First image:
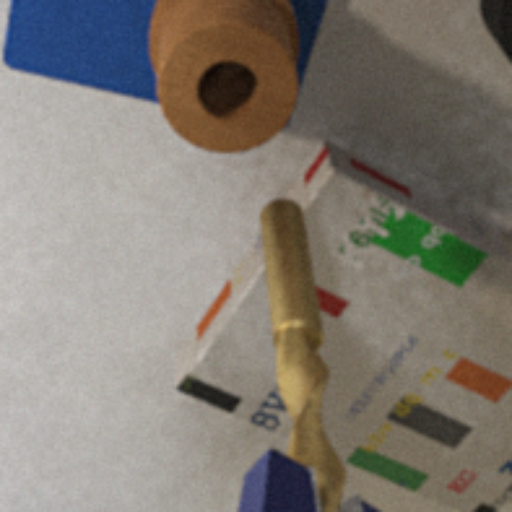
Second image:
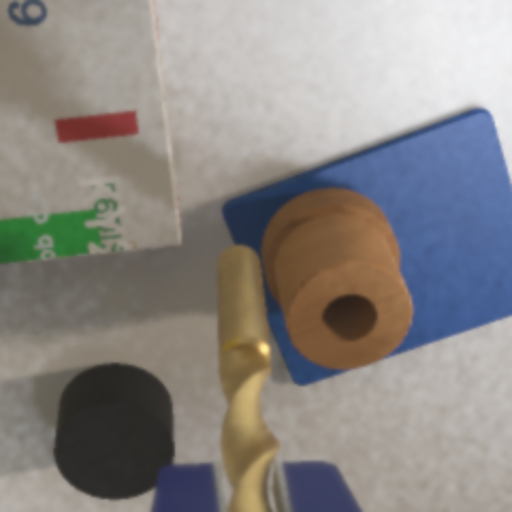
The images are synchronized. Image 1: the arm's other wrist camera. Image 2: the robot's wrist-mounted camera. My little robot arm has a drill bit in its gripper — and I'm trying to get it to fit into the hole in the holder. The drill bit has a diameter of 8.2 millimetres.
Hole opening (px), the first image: (228, 90)
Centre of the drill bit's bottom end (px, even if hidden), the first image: (281, 214)
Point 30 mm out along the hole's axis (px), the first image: (234, 167)
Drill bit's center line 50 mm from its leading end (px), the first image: (307, 401)
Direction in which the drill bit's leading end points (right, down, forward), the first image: [-0.05, -0.61, 0.79]
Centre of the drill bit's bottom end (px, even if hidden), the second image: (238, 263)
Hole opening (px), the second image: (349, 318)
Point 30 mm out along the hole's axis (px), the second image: (378, 409)
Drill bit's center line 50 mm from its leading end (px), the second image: (247, 407)
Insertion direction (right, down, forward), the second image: [-0.02, -0.47, 0.88]
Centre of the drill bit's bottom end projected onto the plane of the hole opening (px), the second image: (237, 259)
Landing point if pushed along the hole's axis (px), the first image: (280, 209)

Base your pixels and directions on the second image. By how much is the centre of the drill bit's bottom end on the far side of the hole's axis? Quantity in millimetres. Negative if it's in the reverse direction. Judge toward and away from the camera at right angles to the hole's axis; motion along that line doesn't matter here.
-18.7

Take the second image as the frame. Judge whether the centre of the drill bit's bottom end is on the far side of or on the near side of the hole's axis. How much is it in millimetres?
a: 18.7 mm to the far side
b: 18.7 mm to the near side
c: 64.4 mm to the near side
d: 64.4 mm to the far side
b

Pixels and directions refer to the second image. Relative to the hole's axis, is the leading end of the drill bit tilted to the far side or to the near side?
Far side

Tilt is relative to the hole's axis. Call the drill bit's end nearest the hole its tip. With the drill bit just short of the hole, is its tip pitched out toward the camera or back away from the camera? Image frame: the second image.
Back away from the camera

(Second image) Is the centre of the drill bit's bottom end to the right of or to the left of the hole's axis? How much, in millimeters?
Left, 18.2 mm

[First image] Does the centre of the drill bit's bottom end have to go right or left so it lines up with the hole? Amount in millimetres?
Left, 6.8 mm

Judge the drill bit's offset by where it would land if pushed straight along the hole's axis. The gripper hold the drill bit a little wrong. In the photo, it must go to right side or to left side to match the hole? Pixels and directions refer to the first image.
Left side
